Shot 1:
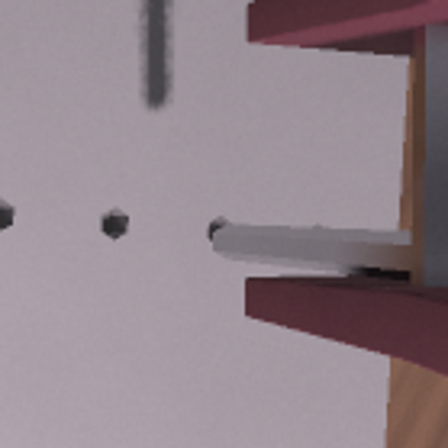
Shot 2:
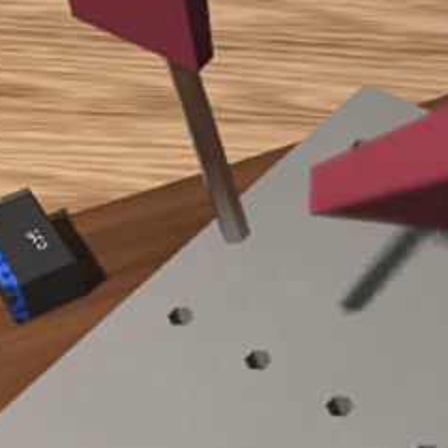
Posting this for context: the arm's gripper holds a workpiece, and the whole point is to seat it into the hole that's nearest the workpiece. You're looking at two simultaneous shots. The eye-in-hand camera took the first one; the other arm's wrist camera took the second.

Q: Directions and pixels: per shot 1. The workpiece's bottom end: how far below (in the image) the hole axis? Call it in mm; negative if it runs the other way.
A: 2.2
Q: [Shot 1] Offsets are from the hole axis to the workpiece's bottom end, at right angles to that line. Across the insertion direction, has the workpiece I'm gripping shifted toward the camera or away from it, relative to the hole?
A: It has shifted away from the camera.
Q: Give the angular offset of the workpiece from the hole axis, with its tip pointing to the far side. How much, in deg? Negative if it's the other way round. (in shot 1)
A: 11
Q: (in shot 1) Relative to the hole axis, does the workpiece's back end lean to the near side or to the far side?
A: Near side
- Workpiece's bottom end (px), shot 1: (226, 241)
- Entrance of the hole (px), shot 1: (114, 223)
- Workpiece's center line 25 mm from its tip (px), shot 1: (294, 247)
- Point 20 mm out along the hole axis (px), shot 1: (172, 224)
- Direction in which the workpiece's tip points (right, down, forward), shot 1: [-0.32, -0.03, 0.95]
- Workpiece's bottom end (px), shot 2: (237, 236)
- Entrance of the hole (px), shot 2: (258, 360)
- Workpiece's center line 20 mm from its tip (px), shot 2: (204, 137)
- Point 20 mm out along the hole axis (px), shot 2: (247, 284)
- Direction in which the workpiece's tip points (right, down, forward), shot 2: [0.24, 0.65, 0.72]
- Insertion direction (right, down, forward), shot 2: [0.08, 0.58, 0.81]
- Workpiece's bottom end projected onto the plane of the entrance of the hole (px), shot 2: (256, 370)
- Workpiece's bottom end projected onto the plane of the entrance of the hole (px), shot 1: (121, 237)
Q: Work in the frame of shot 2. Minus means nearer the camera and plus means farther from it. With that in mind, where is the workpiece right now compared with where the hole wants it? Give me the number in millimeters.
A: -2.4 mm
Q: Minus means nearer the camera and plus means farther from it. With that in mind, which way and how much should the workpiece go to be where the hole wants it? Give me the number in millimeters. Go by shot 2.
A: +2.4 mm
